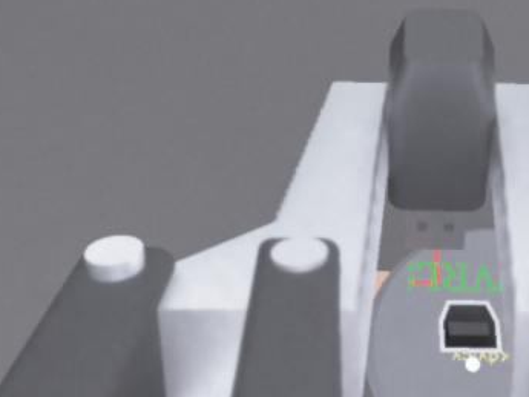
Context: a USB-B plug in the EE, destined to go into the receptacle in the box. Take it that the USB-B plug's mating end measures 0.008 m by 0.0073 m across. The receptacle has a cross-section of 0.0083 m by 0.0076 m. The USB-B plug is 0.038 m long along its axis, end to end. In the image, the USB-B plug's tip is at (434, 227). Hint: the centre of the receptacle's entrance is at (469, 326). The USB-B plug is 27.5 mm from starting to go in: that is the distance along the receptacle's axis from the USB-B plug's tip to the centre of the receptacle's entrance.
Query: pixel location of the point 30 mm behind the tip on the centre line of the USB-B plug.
(441, 82)
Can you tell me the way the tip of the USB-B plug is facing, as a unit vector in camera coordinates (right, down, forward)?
[-0.04, 0.69, 0.72]
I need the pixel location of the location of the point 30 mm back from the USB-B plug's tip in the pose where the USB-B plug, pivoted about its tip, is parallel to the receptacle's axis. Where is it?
(465, 82)
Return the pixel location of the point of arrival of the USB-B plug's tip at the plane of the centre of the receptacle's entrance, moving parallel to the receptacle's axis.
(412, 327)
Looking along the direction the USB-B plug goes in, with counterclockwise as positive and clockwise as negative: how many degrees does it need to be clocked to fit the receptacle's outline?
3°
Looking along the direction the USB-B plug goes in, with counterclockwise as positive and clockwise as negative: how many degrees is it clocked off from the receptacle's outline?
-3°
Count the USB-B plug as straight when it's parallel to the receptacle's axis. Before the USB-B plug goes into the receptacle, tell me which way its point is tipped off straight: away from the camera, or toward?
Away
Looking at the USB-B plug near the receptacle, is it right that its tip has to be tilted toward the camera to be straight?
Yes
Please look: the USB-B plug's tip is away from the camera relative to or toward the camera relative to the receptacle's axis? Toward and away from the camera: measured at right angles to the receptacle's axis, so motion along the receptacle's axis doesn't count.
toward
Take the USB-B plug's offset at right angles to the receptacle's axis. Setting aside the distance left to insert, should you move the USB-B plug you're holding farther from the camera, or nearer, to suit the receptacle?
Farther
